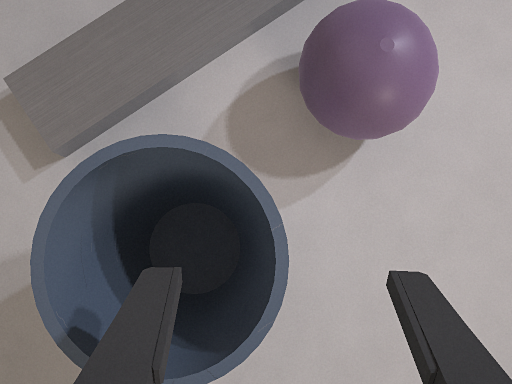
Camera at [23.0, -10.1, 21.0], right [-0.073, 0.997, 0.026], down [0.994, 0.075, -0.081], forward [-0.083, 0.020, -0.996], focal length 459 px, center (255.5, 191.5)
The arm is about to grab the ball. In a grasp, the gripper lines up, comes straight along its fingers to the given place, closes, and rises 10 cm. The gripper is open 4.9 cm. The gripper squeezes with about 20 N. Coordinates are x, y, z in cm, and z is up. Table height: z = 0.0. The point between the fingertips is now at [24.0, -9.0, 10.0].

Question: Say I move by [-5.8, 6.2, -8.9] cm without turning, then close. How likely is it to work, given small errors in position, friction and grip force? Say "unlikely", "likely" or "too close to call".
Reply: unlikely

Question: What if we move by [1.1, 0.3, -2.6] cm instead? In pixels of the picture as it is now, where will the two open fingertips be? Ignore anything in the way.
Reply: [200, 304] and [366, 306]

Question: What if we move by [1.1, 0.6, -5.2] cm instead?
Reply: [215, 292] and [355, 294]

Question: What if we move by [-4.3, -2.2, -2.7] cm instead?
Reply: [134, 117] and [296, 121]

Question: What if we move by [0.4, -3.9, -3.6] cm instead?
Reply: [70, 267] and [227, 269]

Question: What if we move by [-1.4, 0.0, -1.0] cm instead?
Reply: [193, 215] and [380, 218]

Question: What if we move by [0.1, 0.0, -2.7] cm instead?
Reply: [193, 268] and [358, 271]
